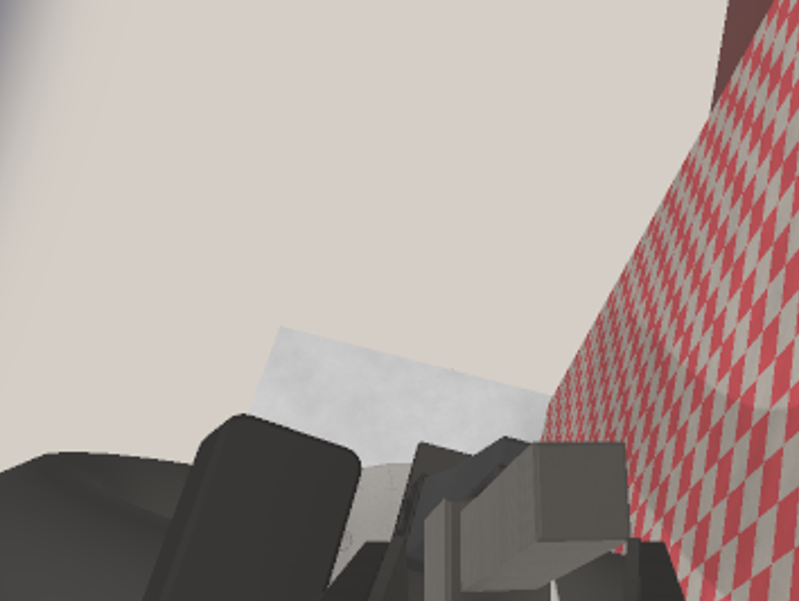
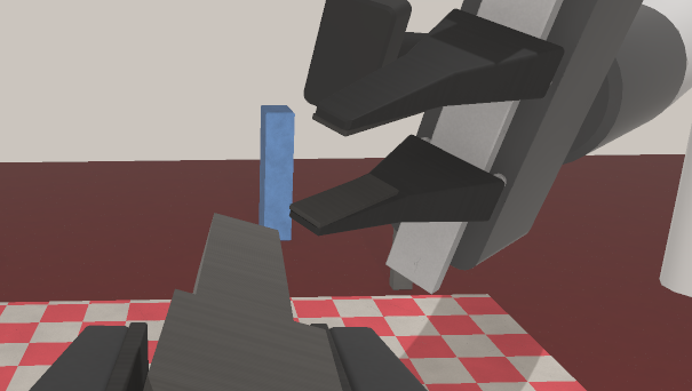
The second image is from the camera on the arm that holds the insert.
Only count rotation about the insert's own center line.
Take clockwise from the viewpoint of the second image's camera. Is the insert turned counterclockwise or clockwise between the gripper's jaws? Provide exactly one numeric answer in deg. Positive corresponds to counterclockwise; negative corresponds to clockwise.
-15.1
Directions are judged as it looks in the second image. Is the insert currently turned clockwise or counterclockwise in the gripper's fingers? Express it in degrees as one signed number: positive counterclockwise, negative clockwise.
-15.1
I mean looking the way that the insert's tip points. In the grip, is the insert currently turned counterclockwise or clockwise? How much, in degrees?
Clockwise, 15.1 degrees
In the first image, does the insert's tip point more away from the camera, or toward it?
Toward
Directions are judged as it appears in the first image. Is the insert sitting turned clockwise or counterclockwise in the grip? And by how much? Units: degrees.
Counterclockwise, 15.1 degrees
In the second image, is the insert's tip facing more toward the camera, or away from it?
Away
